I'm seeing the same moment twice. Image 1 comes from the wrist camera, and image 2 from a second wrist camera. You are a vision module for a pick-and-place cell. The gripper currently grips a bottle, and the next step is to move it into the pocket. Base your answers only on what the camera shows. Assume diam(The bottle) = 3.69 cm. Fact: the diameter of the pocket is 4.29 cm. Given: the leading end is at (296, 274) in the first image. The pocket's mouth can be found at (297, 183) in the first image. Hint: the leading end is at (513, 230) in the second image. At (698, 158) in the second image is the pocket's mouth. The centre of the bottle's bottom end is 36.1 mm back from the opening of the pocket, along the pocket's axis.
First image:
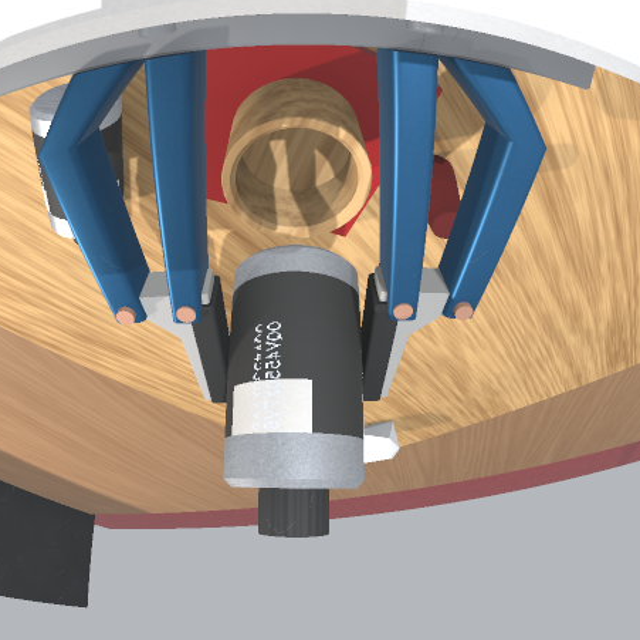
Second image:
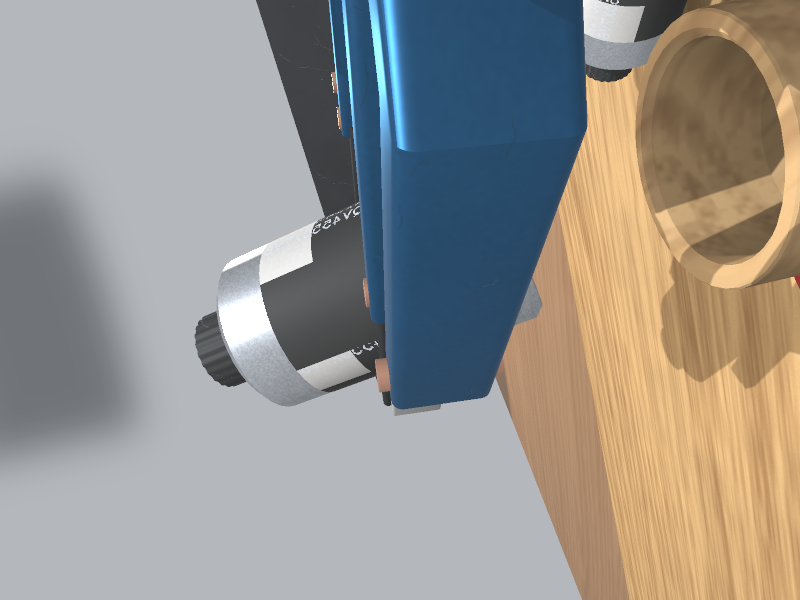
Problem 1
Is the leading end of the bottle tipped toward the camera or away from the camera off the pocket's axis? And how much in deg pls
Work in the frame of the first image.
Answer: toward, 15 degrees
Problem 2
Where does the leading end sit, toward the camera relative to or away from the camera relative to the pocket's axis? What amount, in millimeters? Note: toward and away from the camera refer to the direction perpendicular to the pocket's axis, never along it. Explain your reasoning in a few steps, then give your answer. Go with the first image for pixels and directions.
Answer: The first image: leading end at (296, 274), pocket at (297, 183)
The second image: leading end at (513, 230), pocket at (698, 158)
Let g be the gap along the axis, d the offset away from the first image's camera, and s the offset to the right in the first image
s ≈ -1.2 mm
In the first image it looks 27.1 mm out along the axis: 0.56 g + 0.83 d + 0.01 s = 27.1
In the second image it looks 34.7 mm out along the axis: 0.87 g + 0.33 d - 0.36 s = 34.7
Solving: g = 36.3 mm, d = 8.2 mm
Final answer: away, 8.2 mm
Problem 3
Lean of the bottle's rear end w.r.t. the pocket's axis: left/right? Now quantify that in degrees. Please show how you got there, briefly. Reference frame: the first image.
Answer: Leading end at (296, 274)
50 mm back along its center line: (294, 442)
If it were straight, that would be at (300, 429)
The difference has a component of 7.0 px left
At about 3.98 px/mm, that's 7.0 / 3.98 = 1.8 mm
Its rear end leans asin(1.8 / 50) = 2° that way, so its leading end points right
Final answer: left, 2 degrees
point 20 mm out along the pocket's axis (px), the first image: (298, 219)
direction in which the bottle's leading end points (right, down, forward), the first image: [0.01, -0.97, 0.26]
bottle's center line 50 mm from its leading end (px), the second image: (307, 315)
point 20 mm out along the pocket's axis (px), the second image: (595, 183)
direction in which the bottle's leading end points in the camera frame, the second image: [0.90, -0.36, -0.25]
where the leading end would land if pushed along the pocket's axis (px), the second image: (685, 188)
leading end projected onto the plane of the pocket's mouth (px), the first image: (294, 202)
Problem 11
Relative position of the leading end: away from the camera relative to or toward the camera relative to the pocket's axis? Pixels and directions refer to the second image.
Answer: away
